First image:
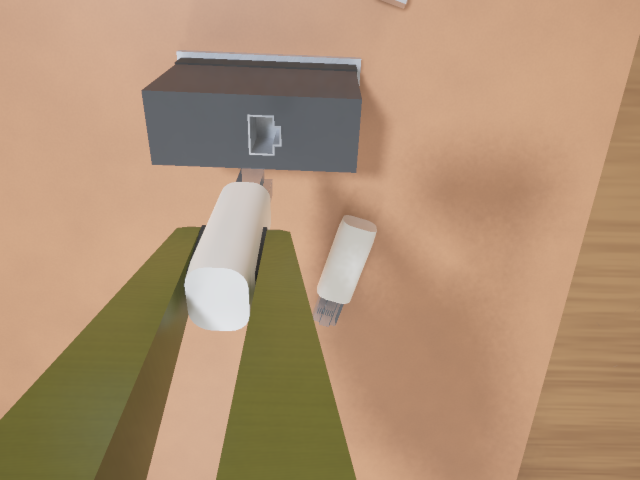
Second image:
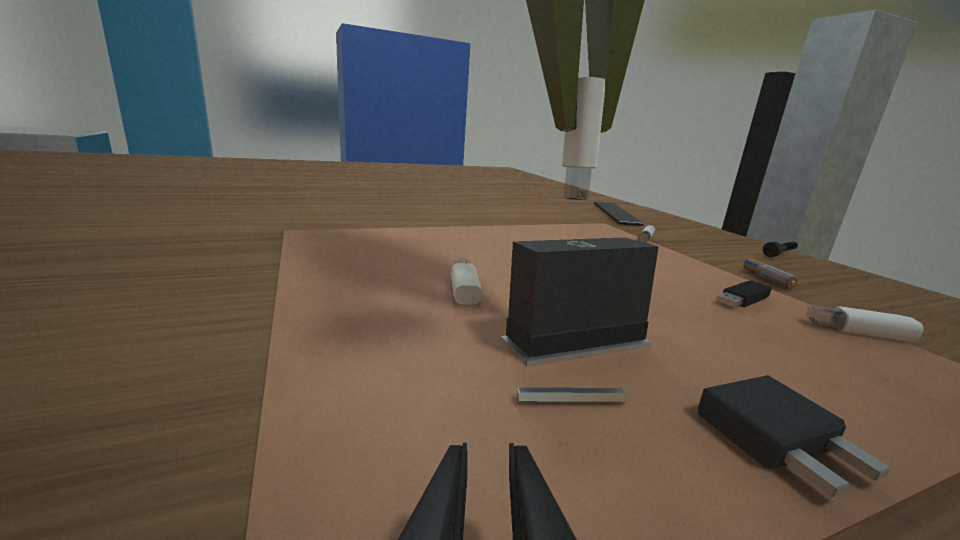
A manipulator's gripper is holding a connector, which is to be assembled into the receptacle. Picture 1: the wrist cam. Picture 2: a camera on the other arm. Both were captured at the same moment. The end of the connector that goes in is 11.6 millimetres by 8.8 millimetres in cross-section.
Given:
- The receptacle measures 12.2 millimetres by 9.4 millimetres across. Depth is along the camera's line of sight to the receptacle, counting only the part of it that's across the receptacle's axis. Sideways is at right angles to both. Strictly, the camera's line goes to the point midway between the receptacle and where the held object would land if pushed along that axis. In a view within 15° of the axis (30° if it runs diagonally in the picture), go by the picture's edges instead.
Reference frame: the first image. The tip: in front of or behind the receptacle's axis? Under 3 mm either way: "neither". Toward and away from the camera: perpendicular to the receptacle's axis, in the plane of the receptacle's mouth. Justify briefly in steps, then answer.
The first image: tip at [253, 185], receptacle at [261, 135]
The second image: tip at [575, 198], receptacle at [581, 243]
Let g be the gap along the axis, d the offset away from the first image's camera, and s the offset to the right in the first image
s ≈ 2.6 mm
In the first image it looks 14.4 mm out along the axis: 0.35 g + 0.94 d - 0.02 s = 14.4
In the second image it looks 21.8 mm out along the axis: 0.98 g + 0.17 d - 0.05 s = 21.8
Solving: g = 21.1 mm, d = 7.5 mm
Final answer: behind
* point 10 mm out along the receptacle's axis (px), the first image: [257, 146]
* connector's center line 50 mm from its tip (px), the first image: [221, 288]
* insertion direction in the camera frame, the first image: [0.01, -0.49, 0.87]
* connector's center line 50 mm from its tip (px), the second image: [586, 89]
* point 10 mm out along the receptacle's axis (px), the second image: [583, 223]
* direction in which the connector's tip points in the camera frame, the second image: [-0.04, 0.96, 0.26]
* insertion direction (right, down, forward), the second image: [-0.04, 0.96, 0.26]
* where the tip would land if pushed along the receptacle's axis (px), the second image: [571, 240]
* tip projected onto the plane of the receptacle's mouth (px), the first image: [262, 159]
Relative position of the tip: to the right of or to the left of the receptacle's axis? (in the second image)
left
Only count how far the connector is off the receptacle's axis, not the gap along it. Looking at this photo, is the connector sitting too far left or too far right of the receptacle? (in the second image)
It's sitting too far left.
